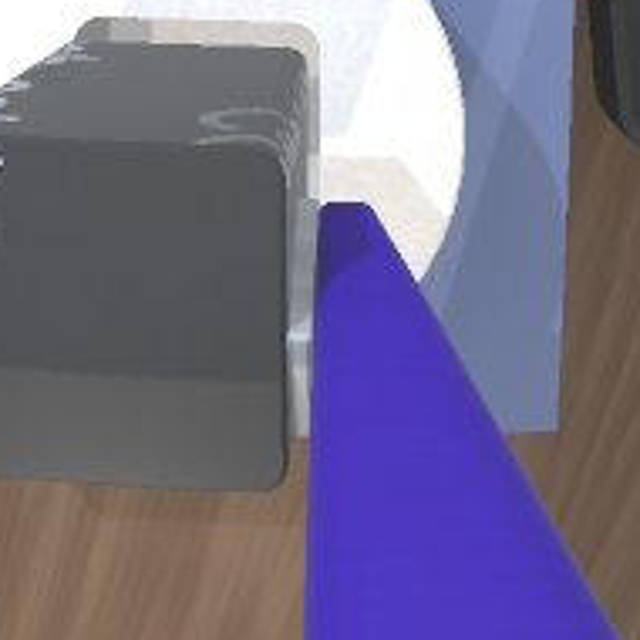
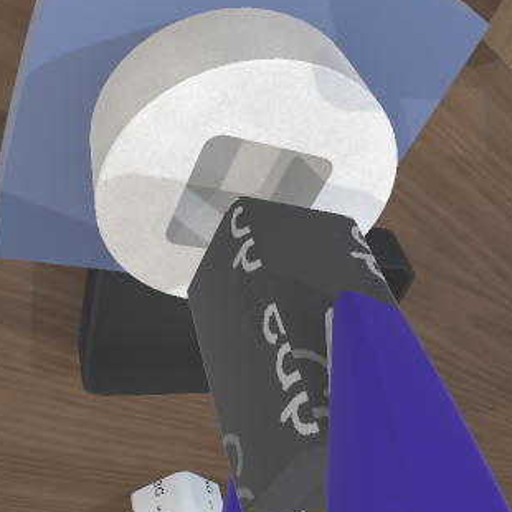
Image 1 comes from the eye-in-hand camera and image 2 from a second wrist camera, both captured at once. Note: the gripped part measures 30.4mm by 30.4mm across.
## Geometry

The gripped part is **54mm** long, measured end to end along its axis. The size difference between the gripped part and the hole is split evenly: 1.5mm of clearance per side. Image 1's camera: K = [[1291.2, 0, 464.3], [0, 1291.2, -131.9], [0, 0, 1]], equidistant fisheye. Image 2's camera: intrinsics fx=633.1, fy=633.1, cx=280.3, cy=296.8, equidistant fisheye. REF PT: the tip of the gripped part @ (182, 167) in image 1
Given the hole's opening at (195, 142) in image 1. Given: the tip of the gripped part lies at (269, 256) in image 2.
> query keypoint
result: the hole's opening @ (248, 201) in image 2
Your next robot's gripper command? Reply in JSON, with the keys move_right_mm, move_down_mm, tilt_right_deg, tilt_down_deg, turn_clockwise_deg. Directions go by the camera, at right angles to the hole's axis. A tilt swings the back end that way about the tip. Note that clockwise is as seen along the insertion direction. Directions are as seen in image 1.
{"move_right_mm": -0.5, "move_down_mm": 0.8, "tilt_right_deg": 0, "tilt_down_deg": 0, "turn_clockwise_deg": 0}
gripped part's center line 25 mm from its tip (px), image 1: (151, 225)
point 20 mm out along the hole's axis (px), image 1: (175, 178)
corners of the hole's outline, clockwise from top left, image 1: (73, 15), (321, 22), (319, 264), (78, 254)
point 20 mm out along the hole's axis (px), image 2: (269, 260)
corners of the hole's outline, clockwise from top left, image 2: (209, 131), (338, 161), (279, 258), (161, 242)
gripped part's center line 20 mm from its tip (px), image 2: (295, 326)
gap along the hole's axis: 18 mm
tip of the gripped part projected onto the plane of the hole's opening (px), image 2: (250, 203)
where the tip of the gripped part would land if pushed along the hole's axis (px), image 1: (199, 136)
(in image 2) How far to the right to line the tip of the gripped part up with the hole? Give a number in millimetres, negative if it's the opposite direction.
0
